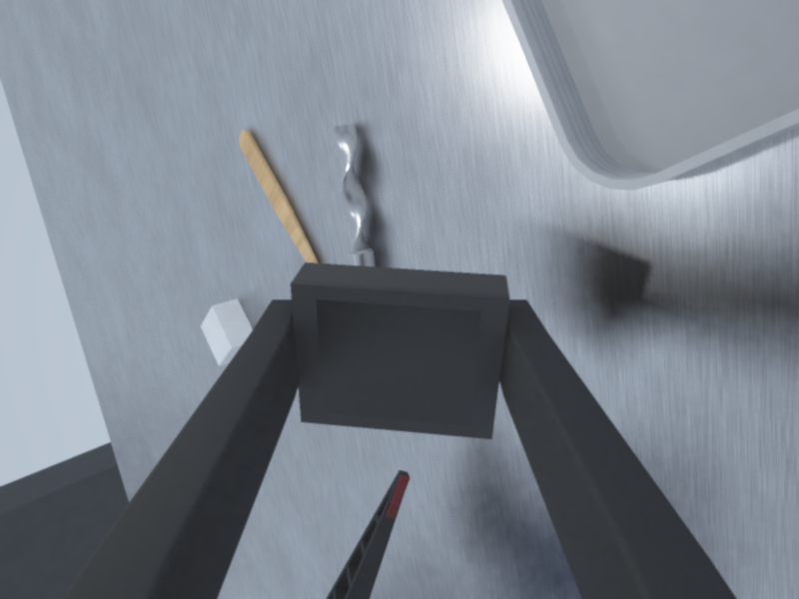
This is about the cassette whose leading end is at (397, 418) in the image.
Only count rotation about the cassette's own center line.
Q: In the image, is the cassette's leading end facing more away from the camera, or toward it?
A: Away
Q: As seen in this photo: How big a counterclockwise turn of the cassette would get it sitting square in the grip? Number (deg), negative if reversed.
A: 6.3
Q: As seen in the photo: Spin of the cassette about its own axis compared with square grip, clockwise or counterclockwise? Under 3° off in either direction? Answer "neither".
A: Clockwise
